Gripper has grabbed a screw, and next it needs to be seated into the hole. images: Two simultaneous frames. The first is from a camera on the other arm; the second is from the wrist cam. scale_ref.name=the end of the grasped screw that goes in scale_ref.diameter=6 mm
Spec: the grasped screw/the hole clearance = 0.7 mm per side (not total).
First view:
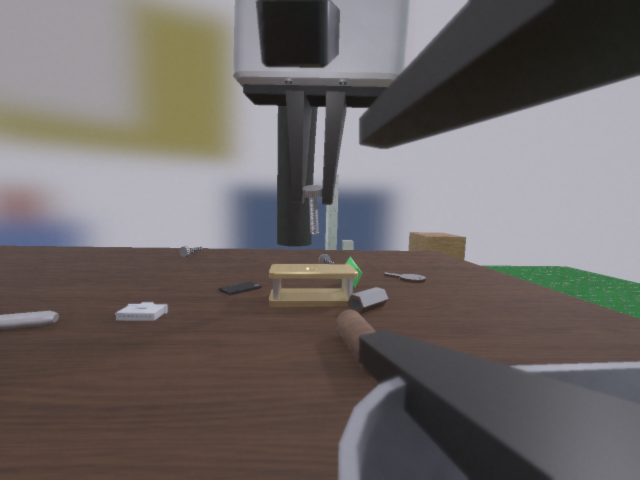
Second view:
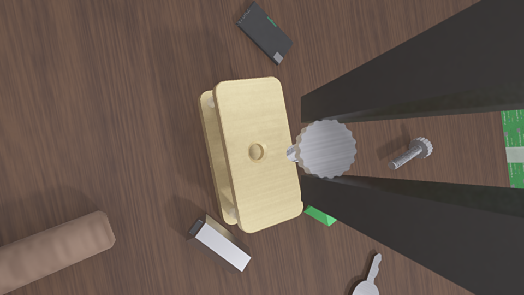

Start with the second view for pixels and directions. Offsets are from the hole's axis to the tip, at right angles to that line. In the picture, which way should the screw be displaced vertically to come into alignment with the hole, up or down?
Up
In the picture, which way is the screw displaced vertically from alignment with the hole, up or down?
Down
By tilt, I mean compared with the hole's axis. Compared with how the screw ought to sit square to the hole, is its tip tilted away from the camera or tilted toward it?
Away from the camera
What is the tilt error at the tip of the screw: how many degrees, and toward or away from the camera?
21° away from the camera
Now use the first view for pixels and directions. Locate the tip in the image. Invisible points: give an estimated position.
[314, 232]
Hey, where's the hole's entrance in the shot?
[312, 268]
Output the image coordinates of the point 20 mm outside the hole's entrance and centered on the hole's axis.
[312, 242]
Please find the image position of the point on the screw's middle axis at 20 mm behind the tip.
[313, 207]
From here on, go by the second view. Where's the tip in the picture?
[294, 153]
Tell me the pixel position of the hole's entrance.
[257, 151]
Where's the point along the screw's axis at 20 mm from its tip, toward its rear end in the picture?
[310, 151]
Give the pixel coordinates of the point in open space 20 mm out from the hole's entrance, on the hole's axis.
[283, 150]
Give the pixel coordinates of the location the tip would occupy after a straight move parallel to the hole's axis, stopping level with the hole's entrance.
[257, 155]
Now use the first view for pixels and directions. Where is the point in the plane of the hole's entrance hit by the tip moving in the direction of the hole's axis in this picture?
[313, 268]
